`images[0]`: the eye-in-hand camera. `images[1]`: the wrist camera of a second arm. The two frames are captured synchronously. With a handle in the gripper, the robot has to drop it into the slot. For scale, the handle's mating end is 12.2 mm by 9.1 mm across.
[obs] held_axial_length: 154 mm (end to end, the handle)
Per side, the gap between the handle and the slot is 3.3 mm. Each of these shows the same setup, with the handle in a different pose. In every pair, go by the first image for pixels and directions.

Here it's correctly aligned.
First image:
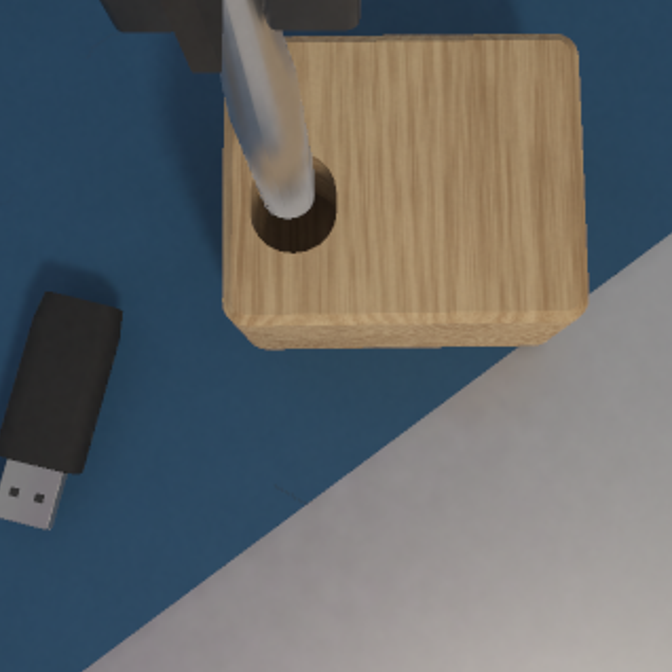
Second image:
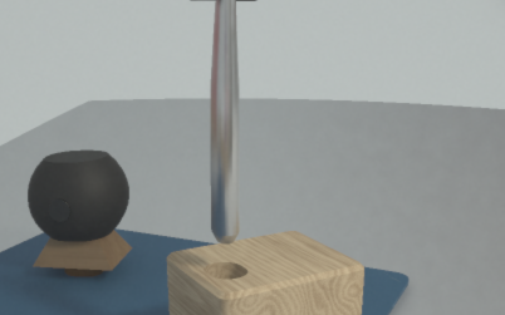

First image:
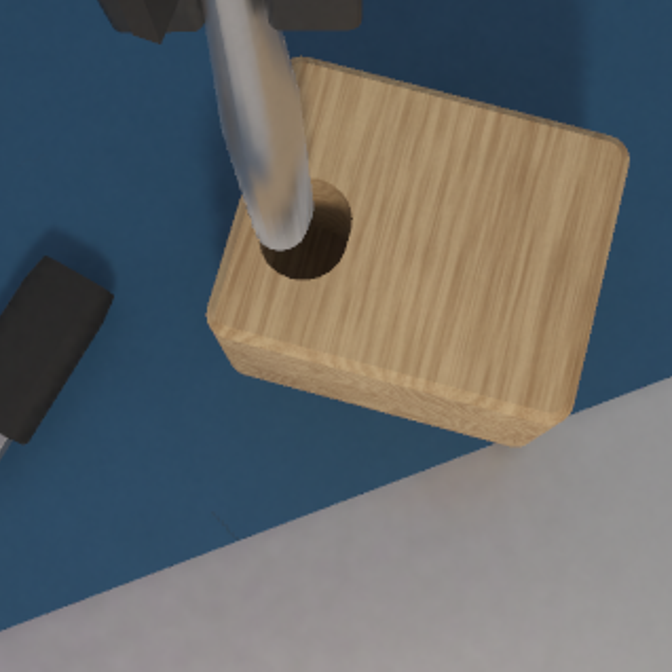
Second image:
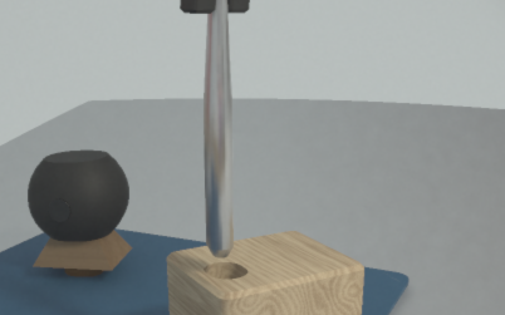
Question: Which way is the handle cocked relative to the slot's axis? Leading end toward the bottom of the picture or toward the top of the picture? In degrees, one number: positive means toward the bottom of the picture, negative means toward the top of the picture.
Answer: 0
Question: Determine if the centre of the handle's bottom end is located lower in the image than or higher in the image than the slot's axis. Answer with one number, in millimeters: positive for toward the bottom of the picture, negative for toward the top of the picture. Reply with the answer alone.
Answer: 1
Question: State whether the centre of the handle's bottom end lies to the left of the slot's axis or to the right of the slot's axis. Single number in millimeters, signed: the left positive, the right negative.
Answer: 3
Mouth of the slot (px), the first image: (305, 228)
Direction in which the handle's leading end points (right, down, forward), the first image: [-0.01, 0.24, 0.97]

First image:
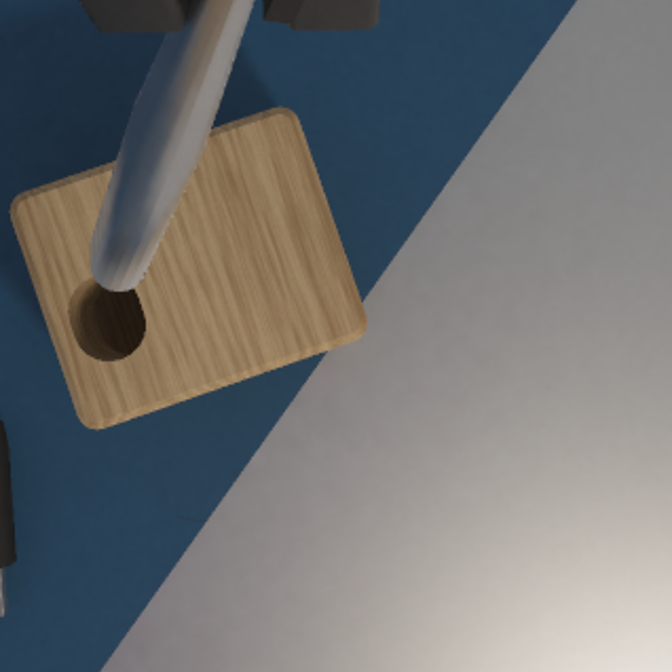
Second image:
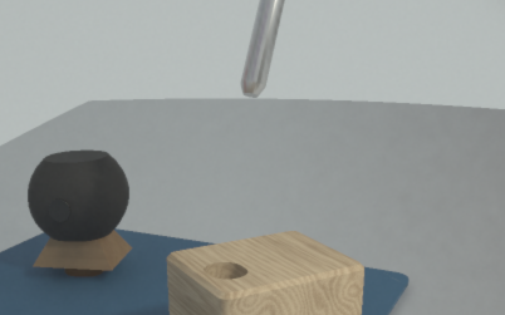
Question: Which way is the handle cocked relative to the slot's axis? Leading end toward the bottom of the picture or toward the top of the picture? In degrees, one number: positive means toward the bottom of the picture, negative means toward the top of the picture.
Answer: 16
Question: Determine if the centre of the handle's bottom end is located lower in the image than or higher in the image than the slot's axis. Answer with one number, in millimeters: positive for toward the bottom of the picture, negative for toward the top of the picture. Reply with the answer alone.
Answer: -10
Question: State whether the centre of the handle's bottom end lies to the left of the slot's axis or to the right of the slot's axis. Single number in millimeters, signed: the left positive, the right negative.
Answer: -11
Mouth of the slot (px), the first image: (107, 318)
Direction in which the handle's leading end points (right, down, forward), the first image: [-0.30, 0.32, 0.90]

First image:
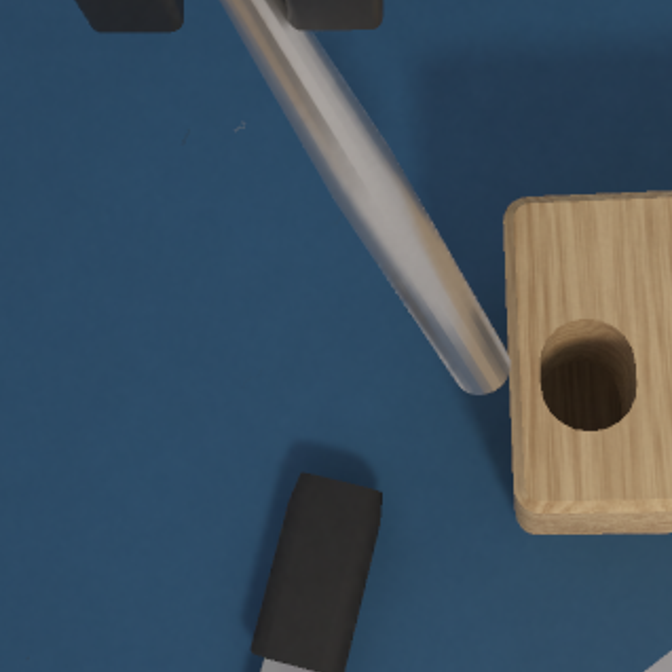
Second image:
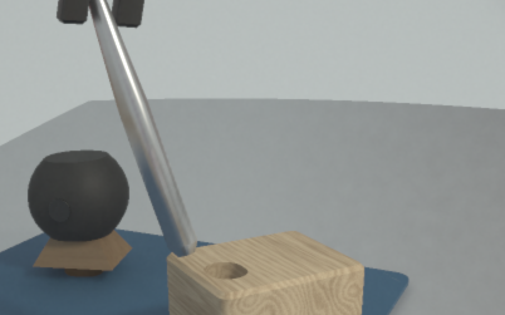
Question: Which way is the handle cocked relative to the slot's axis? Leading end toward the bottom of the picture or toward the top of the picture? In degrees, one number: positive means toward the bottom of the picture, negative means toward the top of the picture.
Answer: 15
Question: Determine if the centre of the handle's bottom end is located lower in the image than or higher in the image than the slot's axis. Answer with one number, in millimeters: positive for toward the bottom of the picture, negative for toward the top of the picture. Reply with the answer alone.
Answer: 1
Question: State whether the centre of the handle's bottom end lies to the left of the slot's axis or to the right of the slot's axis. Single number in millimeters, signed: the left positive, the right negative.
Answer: 17
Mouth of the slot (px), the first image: (587, 374)
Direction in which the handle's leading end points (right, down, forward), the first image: [0.33, 0.51, 0.79]
